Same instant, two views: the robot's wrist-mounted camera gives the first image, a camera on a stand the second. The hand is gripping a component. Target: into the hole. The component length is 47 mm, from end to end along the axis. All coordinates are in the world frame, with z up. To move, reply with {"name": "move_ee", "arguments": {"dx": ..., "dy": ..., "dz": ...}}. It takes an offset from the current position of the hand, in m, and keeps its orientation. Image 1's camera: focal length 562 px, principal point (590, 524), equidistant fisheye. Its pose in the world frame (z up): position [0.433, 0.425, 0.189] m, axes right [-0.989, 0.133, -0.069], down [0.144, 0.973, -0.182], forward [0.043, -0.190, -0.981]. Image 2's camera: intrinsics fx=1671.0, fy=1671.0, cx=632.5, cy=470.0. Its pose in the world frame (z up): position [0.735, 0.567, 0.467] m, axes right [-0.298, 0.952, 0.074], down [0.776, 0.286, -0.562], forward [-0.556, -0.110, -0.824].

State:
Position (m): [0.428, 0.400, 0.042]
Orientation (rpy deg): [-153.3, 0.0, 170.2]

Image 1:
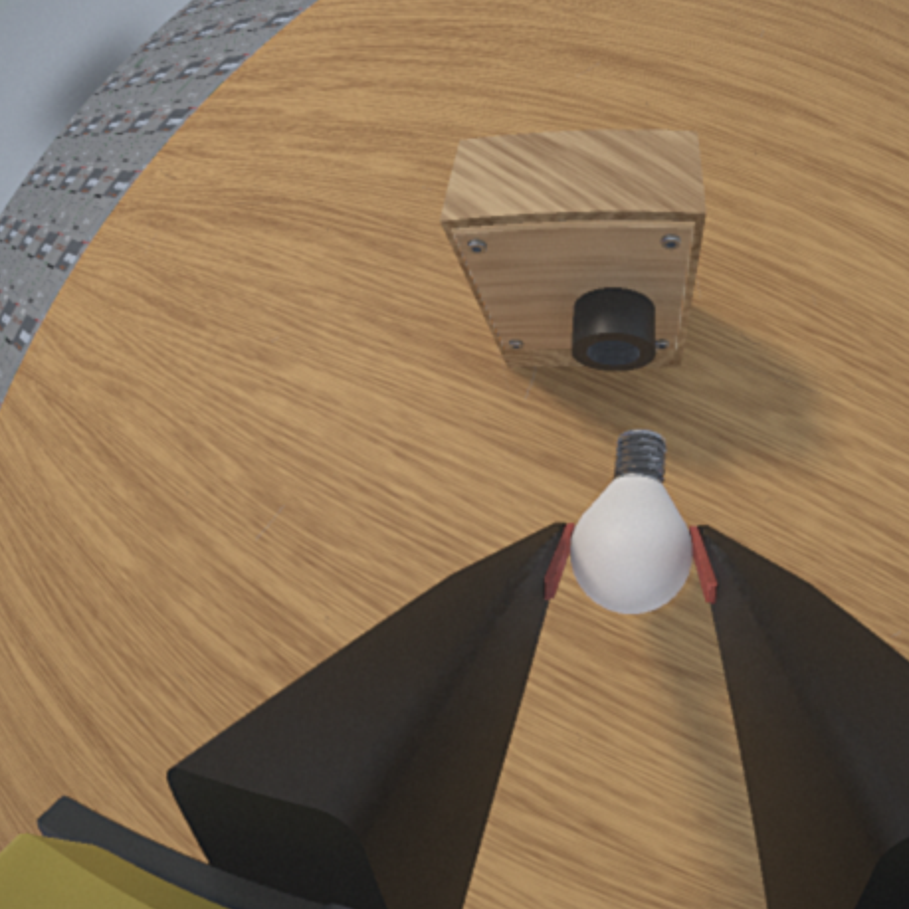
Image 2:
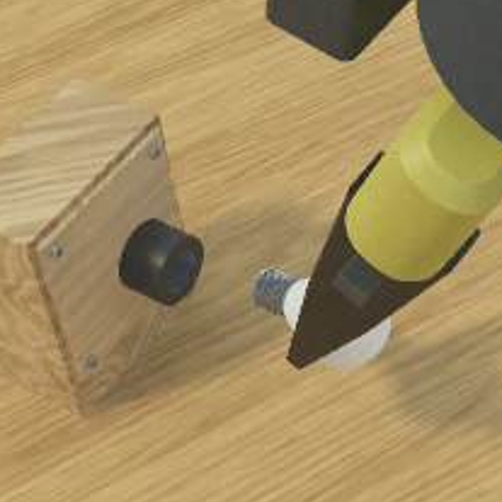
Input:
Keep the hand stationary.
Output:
{"name": "move_ee", "arguments": {"dx": 0.000, "dy": 0.000, "dz": 0.000}}
